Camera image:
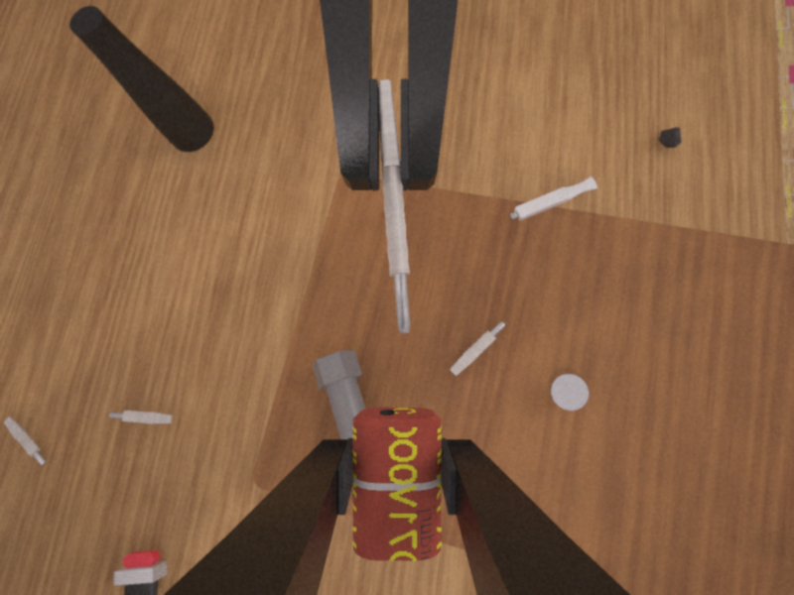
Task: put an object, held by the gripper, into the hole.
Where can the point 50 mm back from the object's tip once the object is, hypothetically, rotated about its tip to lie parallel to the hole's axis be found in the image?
(404, 112)

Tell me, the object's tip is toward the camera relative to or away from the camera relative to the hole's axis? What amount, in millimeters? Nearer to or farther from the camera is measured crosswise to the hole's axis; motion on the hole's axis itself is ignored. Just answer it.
toward, 9 mm

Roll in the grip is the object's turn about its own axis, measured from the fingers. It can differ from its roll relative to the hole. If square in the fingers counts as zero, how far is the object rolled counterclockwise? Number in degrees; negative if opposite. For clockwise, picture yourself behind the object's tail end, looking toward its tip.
5

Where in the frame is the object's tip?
(404, 332)

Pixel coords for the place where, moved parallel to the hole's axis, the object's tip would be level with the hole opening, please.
(404, 422)

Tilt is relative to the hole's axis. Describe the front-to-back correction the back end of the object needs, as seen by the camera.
Leaning toward the camera

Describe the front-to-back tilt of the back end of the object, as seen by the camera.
Leaning away from the camera

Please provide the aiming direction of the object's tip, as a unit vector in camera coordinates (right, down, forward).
[0.08, 1.00, -0.04]

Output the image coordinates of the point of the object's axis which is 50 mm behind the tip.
(386, 118)

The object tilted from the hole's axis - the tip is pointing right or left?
right

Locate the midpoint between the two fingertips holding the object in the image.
(389, 185)

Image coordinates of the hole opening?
(387, 412)

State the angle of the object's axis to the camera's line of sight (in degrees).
88°

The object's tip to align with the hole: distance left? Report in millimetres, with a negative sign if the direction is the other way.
4
